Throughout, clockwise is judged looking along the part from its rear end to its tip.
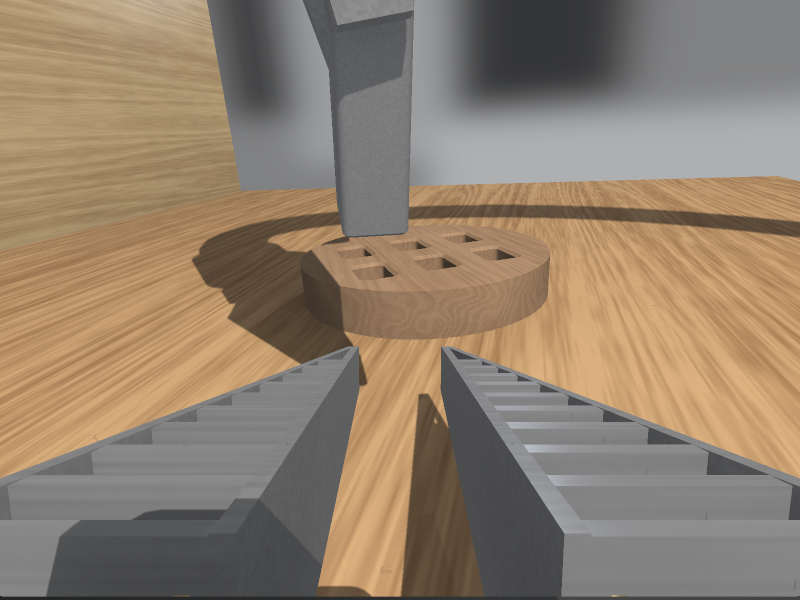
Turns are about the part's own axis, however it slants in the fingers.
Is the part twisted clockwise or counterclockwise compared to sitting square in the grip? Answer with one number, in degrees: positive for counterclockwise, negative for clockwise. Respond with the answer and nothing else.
+1
